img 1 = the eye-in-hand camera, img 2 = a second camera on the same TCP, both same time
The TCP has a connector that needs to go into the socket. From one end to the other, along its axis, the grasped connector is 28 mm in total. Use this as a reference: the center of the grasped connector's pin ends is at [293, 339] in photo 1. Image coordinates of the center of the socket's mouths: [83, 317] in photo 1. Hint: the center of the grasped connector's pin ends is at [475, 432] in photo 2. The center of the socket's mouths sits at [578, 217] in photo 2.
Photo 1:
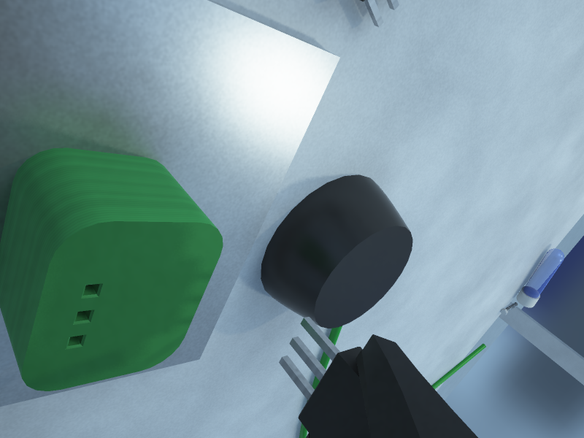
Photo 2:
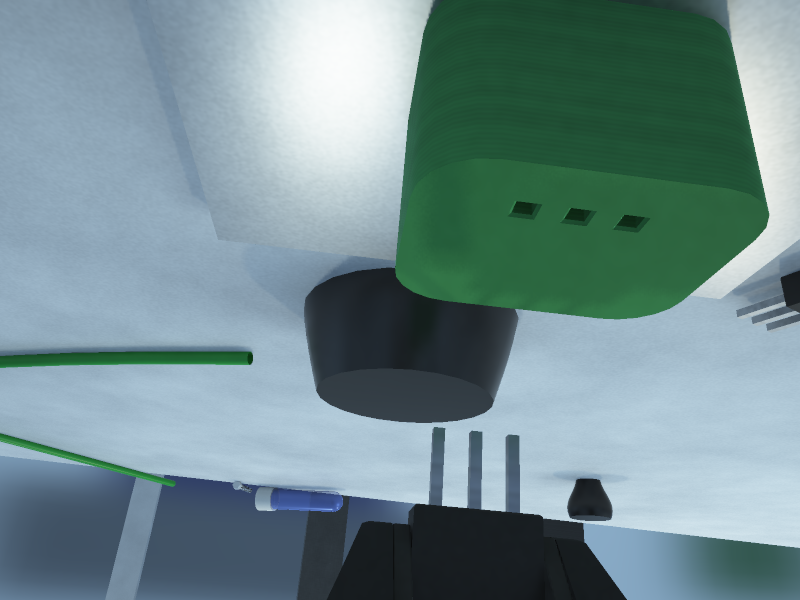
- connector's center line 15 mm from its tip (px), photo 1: [344, 402]
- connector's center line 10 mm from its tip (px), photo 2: [474, 509]
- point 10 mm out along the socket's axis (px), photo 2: [583, 314]
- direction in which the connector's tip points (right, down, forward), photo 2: [0.07, -0.90, 0.44]
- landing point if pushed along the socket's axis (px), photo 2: [477, 352]
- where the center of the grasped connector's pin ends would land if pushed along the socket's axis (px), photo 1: [260, 299]
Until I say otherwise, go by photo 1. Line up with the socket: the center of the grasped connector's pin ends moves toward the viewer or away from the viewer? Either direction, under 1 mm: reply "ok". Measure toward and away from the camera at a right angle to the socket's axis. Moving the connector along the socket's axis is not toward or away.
toward
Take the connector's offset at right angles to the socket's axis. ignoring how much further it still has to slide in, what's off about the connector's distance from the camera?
it's too far
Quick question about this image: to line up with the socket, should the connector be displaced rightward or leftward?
It should be displaced leftward.
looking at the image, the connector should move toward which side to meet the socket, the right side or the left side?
the left side
